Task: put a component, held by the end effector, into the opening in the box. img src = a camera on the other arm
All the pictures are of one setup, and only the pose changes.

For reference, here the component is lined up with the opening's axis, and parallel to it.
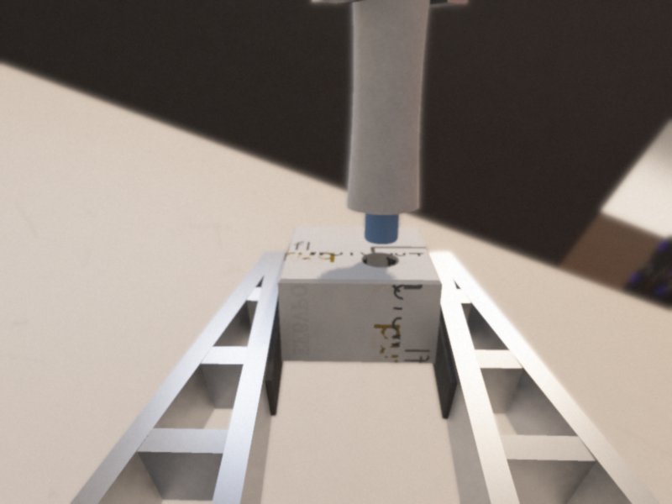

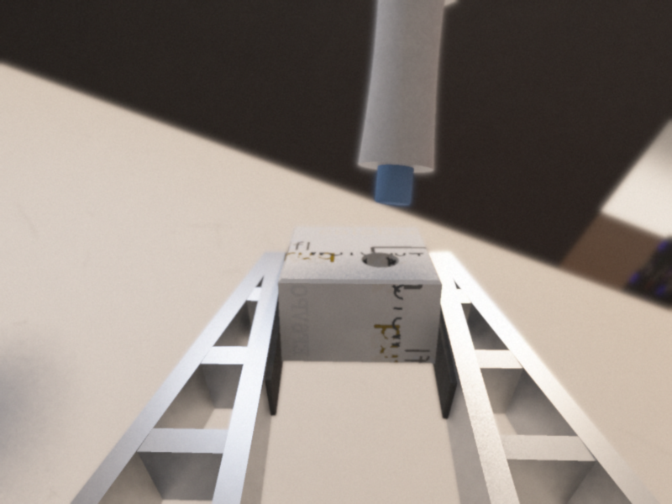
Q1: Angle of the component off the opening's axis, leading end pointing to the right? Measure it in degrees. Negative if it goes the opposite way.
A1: -3

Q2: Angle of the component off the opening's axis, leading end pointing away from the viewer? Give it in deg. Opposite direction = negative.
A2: -22

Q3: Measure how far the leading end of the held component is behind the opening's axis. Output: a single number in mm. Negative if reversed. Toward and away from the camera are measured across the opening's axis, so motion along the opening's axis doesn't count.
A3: -3
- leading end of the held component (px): (392, 203)
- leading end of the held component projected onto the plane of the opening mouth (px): (389, 267)

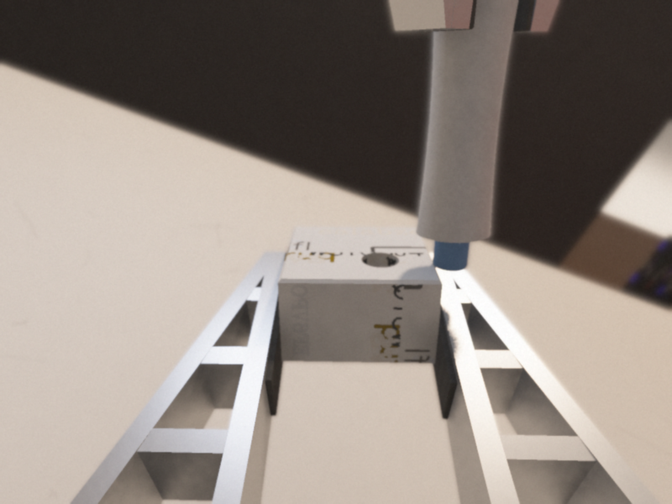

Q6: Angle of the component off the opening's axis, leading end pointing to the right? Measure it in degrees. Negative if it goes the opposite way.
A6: 0

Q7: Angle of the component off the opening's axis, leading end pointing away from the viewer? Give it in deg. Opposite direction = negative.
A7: 0

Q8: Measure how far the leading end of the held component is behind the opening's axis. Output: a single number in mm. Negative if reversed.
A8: 0
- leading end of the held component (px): (449, 264)
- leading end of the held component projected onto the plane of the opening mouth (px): (449, 265)

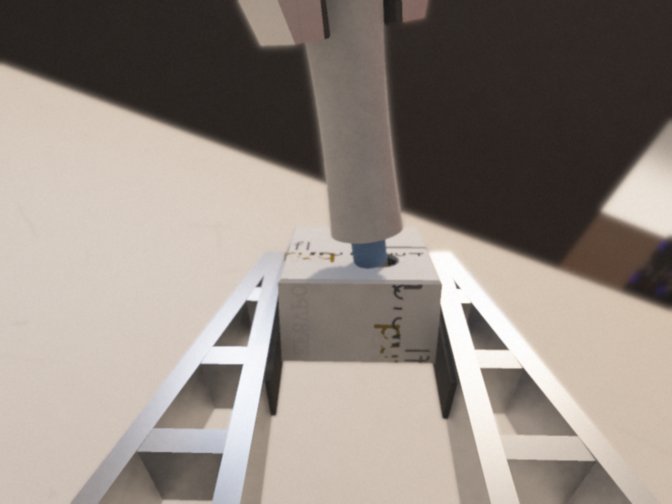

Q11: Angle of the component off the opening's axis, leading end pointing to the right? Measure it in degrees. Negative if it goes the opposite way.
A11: 7

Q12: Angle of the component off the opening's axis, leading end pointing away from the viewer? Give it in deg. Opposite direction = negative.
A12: 6

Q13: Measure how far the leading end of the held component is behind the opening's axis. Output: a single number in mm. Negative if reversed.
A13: -2
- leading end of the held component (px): (370, 260)
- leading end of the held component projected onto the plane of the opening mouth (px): (370, 263)

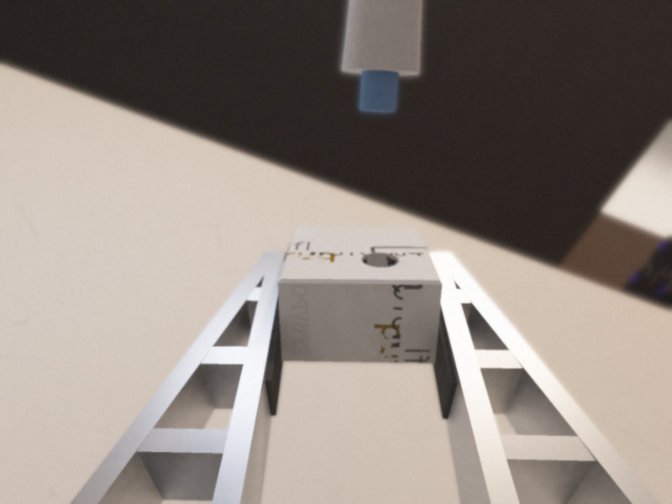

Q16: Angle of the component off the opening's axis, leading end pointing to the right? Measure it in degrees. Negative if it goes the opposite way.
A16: -2

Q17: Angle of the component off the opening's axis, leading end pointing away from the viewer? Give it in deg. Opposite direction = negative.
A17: -8

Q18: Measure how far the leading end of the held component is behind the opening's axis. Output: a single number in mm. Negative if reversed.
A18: 2
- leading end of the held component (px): (377, 111)
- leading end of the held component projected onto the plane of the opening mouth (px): (372, 255)

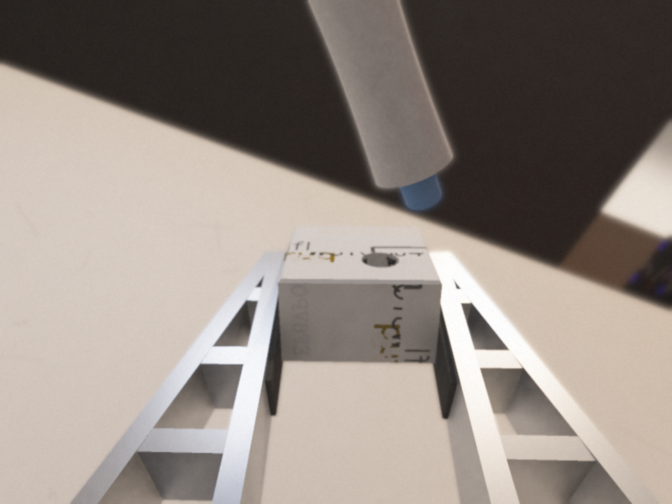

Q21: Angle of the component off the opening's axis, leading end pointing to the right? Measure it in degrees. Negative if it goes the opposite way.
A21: 21

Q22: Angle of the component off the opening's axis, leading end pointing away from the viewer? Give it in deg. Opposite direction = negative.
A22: 15

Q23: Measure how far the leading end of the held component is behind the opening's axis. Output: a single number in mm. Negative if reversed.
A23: -3
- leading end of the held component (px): (424, 200)
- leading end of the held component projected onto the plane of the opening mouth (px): (419, 269)

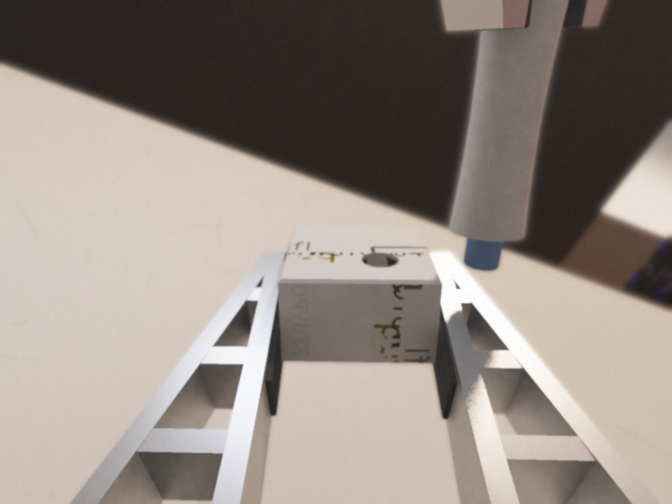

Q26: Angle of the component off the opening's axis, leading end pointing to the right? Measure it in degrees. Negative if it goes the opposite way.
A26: -2

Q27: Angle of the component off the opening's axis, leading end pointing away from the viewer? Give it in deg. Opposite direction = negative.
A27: -2
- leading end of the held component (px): (480, 264)
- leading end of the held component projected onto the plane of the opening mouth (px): (480, 267)

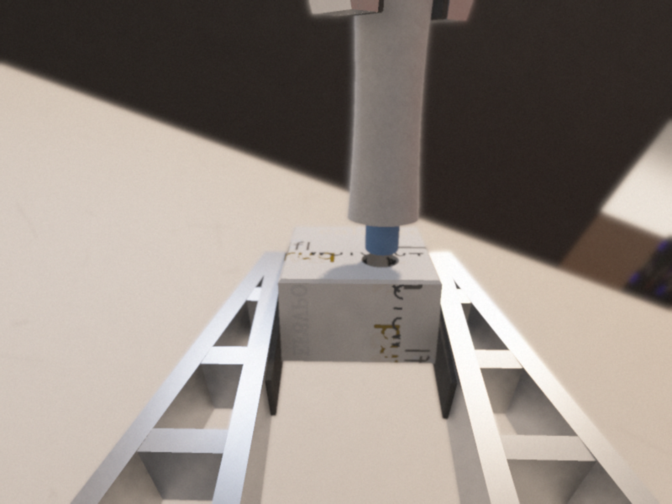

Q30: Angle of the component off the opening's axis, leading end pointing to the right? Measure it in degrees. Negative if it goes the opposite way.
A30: 0

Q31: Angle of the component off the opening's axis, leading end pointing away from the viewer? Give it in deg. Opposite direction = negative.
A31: 0

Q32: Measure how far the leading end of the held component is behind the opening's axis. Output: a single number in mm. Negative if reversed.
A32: 0
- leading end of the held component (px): (381, 249)
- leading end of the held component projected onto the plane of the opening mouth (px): (381, 260)
